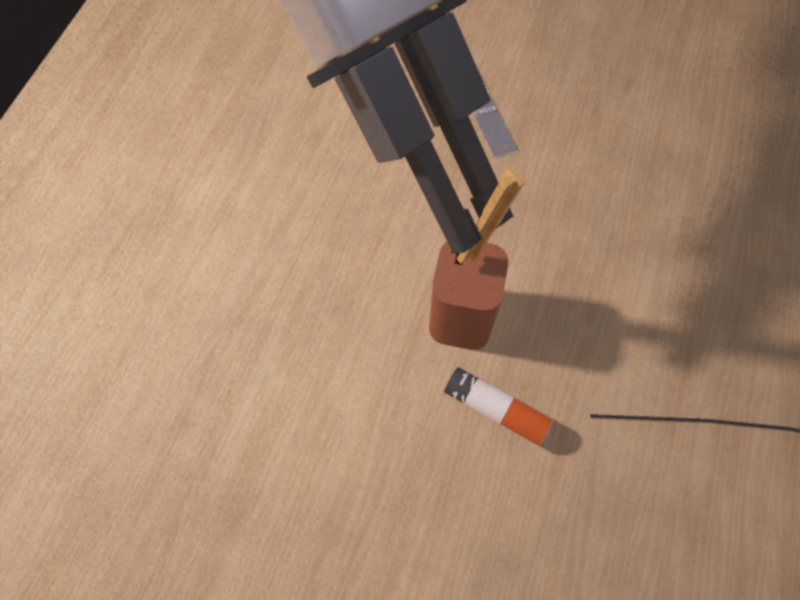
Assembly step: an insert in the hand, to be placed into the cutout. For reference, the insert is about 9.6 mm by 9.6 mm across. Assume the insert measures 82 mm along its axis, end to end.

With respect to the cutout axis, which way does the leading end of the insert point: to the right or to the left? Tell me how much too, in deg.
Left, 10°
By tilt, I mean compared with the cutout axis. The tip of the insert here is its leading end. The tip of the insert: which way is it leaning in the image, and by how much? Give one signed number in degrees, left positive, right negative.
10°
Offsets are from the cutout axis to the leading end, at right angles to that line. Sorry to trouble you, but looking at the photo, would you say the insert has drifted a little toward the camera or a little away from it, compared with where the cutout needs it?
toward
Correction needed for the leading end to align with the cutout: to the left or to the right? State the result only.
Left
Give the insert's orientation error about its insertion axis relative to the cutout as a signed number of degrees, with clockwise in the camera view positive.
37°
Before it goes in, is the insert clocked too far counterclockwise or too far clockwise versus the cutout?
clockwise
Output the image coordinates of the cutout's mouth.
(459, 256)
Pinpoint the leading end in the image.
(465, 256)
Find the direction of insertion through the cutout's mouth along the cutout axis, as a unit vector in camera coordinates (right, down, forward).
[0.02, 0.40, 0.92]
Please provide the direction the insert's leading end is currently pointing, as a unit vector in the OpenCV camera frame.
[-0.15, 0.35, 0.93]
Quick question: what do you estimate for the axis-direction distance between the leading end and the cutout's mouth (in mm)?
9 mm
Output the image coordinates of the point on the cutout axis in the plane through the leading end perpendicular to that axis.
(461, 248)
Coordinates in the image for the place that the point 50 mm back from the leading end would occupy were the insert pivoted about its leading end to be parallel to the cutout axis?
(473, 208)
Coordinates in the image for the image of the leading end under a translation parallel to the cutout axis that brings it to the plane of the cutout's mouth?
(463, 264)
